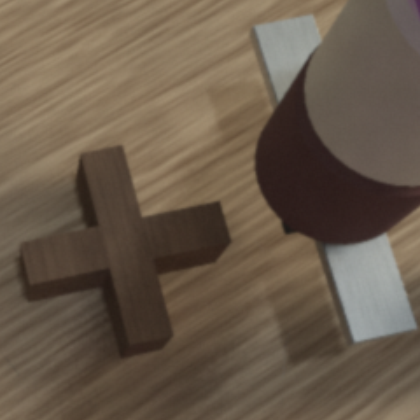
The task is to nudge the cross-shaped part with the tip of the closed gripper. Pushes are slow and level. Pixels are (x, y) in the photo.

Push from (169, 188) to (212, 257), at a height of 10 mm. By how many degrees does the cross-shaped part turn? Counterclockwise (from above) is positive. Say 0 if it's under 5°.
-28
